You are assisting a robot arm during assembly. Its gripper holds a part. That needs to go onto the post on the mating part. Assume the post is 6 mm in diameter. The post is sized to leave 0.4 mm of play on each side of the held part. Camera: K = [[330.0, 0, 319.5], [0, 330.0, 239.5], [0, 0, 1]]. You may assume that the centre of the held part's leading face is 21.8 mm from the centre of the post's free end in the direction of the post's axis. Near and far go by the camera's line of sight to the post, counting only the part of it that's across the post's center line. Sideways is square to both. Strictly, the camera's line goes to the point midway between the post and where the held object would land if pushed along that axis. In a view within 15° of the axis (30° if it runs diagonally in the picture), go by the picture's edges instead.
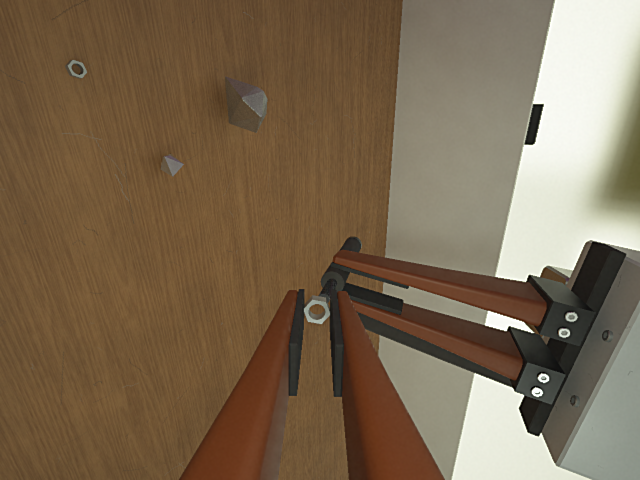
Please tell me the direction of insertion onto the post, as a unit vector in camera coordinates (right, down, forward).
[0.23, -0.24, 0.94]
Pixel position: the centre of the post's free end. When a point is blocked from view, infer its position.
[323, 299]
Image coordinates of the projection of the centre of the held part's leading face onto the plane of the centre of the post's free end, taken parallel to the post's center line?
[327, 287]
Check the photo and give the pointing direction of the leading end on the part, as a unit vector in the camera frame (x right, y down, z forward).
[0.00, -0.21, 0.98]
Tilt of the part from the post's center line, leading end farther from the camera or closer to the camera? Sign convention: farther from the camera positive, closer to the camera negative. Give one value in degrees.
8
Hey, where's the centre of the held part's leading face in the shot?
[317, 306]
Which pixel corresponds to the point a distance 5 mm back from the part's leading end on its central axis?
[316, 311]
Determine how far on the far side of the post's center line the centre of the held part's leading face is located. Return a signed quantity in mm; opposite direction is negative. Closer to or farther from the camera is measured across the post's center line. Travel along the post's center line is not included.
-7
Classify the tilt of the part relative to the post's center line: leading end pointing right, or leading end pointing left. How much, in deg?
11° left
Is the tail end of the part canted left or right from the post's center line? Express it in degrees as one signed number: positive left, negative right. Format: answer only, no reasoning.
-11
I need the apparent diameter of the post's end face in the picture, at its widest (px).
12
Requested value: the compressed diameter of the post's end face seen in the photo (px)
11
